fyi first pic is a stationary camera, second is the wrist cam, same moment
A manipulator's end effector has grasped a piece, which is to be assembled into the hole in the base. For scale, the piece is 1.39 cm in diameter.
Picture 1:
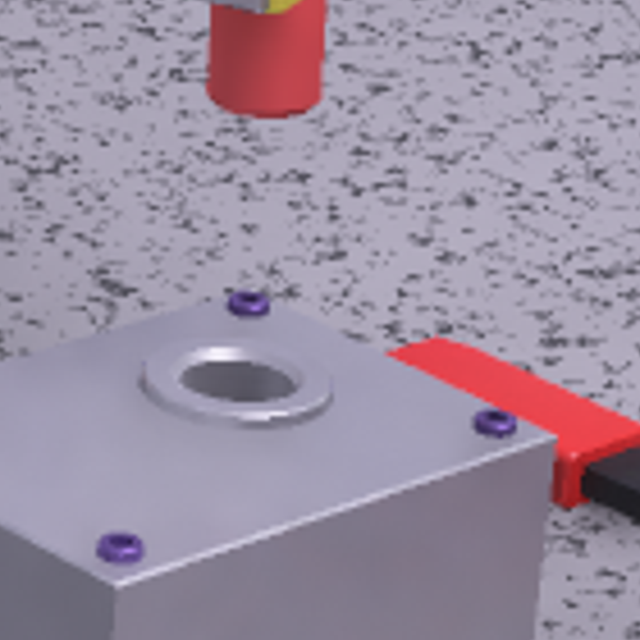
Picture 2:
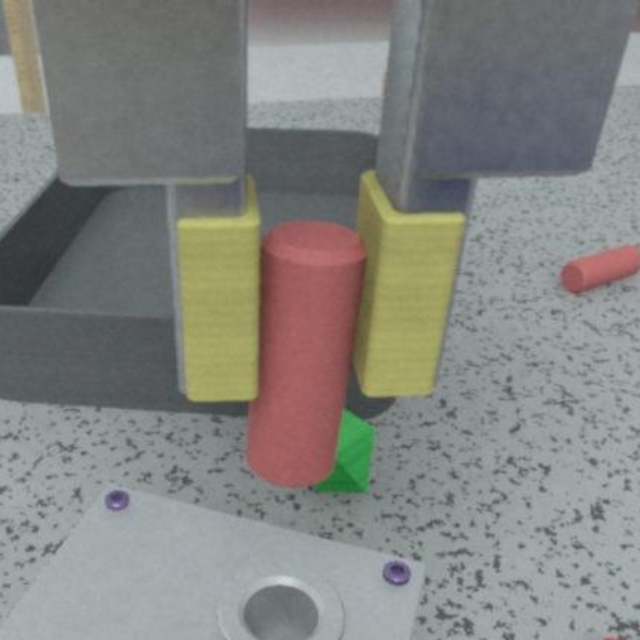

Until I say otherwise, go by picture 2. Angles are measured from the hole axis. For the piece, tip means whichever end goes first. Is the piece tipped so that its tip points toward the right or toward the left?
Its tip points toward the left.

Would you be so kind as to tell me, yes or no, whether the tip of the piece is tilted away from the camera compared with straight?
No

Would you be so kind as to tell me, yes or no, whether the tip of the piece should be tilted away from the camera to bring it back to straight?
Yes

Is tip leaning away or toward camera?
toward
